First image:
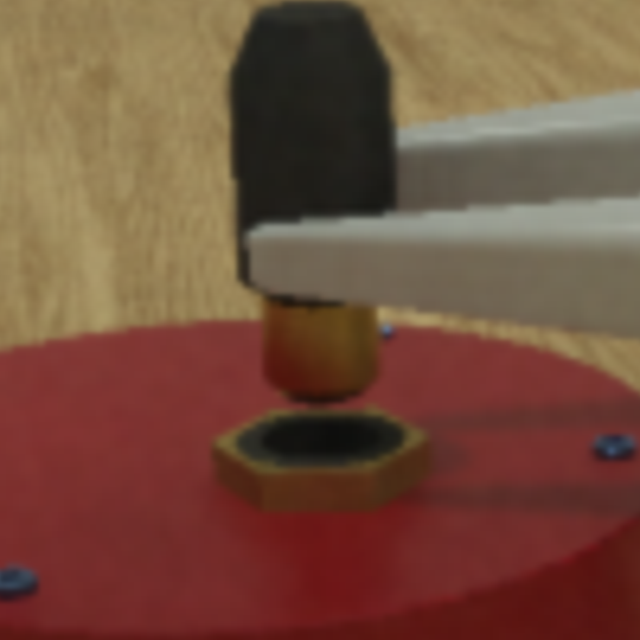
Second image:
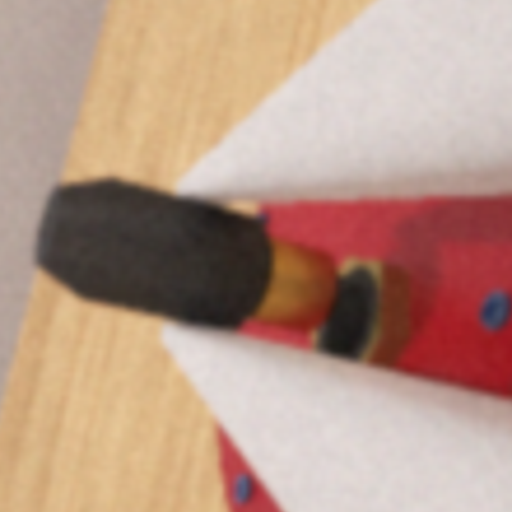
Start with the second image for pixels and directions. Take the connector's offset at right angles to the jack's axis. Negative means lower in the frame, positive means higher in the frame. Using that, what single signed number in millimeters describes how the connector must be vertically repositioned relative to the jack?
-4 mm

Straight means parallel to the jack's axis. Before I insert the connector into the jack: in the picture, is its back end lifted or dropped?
Dropped

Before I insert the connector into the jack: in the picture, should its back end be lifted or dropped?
Lifted
